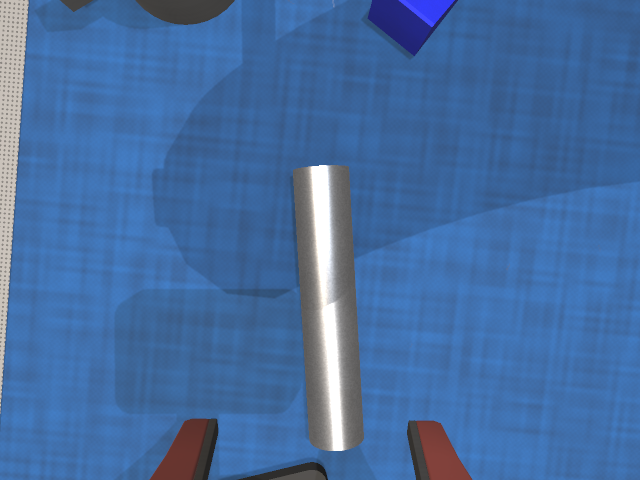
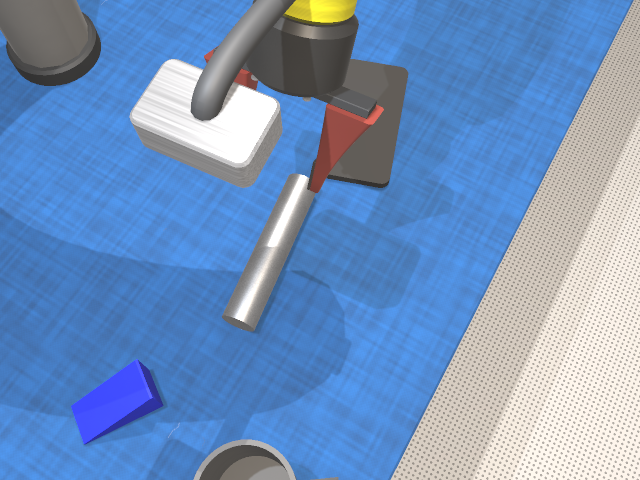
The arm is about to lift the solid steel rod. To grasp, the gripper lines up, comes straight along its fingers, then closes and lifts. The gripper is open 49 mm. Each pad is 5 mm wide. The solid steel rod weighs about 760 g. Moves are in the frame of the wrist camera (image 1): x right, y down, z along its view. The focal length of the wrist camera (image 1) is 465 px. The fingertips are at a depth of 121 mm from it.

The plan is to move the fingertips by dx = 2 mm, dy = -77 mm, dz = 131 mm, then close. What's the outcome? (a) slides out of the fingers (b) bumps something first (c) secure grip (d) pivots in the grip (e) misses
d

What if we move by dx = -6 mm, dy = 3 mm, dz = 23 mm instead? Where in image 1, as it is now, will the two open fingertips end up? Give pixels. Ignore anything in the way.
(215, 403) and (374, 405)

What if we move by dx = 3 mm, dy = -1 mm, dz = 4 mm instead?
(232, 414) and (414, 416)
